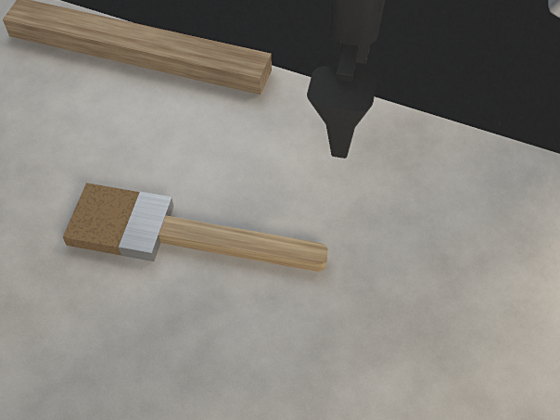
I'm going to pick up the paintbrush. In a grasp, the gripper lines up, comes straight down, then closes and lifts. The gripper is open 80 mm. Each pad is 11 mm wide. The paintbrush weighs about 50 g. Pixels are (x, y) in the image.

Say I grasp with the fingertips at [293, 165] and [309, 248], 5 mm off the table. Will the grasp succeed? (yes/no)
no
